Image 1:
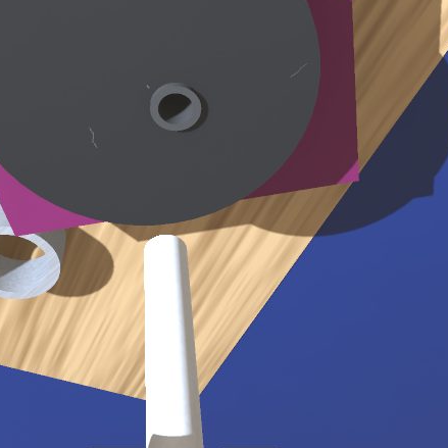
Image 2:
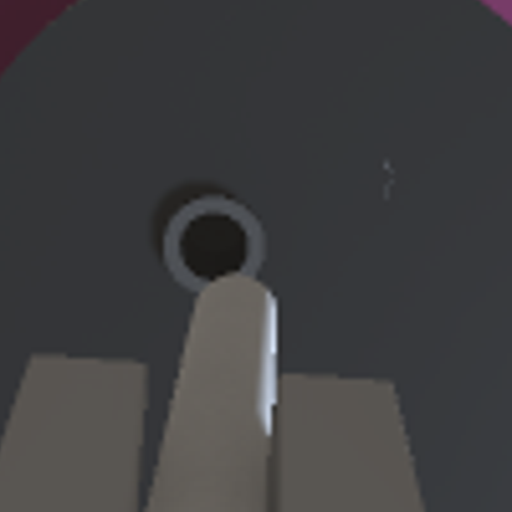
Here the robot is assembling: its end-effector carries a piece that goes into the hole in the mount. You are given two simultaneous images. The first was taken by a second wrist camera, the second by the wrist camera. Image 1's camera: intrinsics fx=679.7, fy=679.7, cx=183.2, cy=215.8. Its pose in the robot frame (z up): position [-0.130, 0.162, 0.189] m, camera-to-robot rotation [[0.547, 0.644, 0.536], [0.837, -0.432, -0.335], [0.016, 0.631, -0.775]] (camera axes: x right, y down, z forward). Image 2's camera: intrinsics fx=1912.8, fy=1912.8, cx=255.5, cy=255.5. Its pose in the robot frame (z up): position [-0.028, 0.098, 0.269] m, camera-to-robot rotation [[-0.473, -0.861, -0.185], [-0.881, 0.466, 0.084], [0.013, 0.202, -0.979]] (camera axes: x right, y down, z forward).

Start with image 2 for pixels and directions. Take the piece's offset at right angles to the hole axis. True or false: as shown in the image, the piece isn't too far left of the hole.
True
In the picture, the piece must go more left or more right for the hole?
More left
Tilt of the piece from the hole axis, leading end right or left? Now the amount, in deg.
Right, 2°
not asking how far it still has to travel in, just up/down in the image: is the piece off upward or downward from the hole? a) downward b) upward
b
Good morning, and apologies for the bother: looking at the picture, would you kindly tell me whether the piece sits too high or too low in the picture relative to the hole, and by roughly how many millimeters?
Too high, by 2.6 mm
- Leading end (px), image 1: (165, 250)
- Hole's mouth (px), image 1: (175, 109)
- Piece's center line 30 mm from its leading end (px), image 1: (172, 391)
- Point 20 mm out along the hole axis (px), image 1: (176, 159)
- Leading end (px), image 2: (235, 315)
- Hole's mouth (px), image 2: (214, 246)
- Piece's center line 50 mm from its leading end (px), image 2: (210, 490)
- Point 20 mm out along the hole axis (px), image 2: (212, 284)
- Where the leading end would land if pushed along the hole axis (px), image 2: (234, 224)
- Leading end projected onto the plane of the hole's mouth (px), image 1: (166, 119)
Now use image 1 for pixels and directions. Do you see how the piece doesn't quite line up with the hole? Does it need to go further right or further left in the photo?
It needs to go further right.
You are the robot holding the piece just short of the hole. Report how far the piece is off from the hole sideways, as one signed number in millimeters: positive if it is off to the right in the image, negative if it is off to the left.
-2.1 mm
